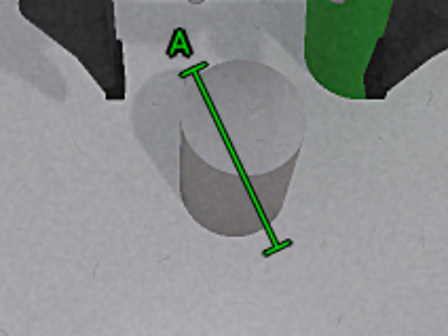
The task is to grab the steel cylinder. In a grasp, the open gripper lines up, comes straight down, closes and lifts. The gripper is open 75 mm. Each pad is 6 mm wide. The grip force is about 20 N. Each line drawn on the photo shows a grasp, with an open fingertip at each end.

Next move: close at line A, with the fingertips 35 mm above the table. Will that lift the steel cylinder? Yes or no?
Yes
